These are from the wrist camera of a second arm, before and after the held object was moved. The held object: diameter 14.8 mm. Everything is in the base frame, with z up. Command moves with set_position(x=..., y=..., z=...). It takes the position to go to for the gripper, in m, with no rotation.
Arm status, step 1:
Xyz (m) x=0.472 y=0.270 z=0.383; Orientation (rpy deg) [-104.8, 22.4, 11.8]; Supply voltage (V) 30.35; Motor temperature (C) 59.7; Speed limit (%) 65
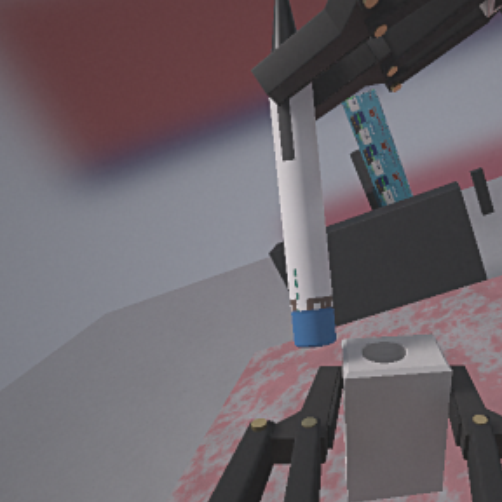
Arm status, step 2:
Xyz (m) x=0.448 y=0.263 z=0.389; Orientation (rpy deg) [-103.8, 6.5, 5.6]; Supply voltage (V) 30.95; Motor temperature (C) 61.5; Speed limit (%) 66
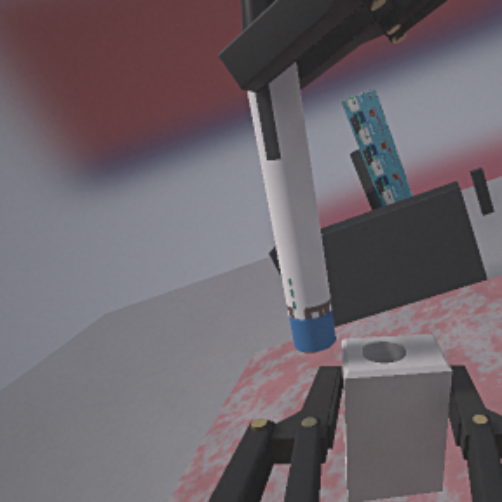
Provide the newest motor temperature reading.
61.5 C

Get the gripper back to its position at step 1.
set_position(x=0.472, y=0.270, z=0.383)
